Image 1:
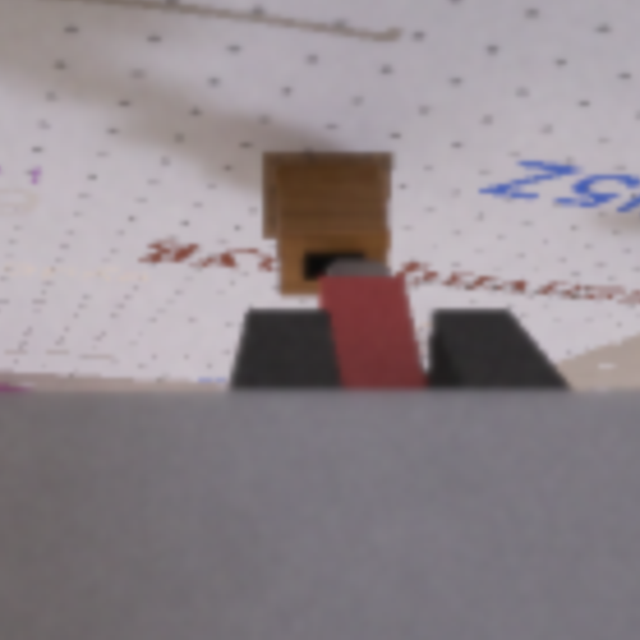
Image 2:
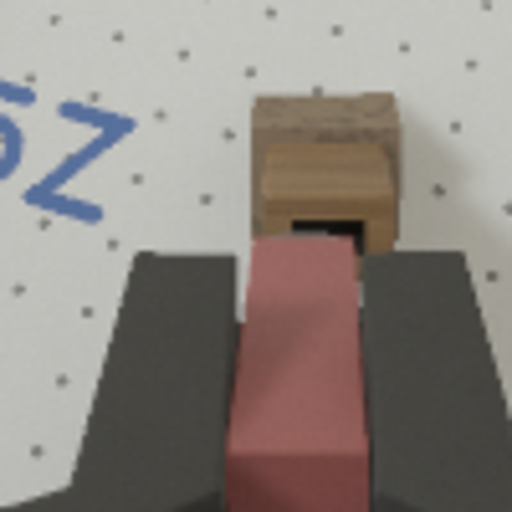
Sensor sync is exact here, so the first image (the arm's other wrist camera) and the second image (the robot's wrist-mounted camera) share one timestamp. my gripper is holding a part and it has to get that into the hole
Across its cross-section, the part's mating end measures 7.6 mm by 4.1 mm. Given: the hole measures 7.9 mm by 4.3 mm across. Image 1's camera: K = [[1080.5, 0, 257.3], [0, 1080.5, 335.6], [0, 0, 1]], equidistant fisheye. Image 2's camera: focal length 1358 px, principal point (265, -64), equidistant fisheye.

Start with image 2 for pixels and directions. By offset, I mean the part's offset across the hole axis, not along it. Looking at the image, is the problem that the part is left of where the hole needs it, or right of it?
It's left of it.

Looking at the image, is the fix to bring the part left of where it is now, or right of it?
The fix is to bring it right.
